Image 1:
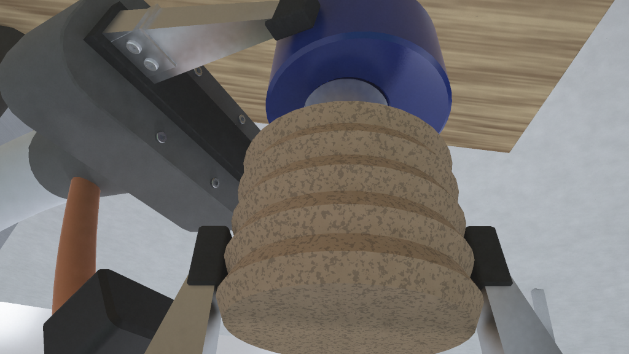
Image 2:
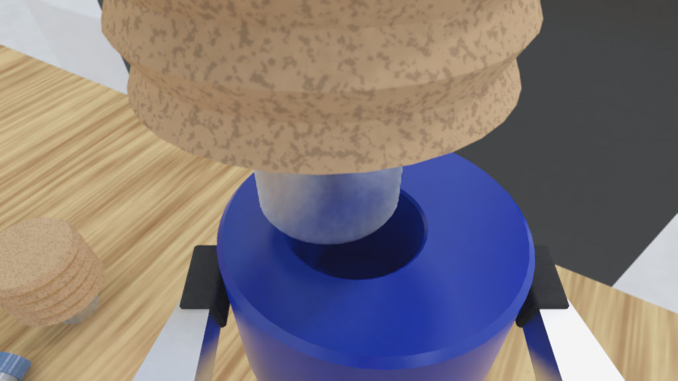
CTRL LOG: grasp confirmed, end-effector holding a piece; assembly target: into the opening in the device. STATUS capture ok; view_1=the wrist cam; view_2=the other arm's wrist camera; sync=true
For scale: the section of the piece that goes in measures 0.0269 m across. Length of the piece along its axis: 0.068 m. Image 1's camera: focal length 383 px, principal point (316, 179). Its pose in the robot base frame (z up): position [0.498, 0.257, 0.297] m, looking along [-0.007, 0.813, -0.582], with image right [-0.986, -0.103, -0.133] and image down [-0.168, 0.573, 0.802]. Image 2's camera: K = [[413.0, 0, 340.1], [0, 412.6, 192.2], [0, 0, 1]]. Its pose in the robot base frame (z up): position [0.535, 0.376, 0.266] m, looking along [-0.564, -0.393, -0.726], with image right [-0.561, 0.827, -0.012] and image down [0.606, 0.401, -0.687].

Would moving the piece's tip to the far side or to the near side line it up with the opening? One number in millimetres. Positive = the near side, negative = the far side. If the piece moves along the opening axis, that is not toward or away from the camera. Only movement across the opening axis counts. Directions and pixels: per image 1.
-5.4
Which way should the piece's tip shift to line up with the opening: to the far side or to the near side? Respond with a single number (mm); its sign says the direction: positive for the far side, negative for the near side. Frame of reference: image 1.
5.4
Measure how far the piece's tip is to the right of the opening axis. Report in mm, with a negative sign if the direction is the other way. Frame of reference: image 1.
-0.7
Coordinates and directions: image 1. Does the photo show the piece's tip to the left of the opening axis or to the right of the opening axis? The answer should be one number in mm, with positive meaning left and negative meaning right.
0.7
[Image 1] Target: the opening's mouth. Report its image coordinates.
(347, 111)
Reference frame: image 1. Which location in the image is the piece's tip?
(345, 111)
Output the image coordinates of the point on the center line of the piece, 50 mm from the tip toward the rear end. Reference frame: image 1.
(346, 253)
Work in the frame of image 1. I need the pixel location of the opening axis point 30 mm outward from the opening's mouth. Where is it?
(348, 182)
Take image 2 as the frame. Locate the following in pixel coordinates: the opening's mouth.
(355, 221)
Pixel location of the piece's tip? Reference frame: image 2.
(329, 195)
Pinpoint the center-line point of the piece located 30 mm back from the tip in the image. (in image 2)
(325, 43)
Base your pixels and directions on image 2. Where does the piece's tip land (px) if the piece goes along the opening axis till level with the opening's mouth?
(329, 215)
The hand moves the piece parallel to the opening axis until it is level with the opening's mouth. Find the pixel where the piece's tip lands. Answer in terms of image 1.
(345, 99)
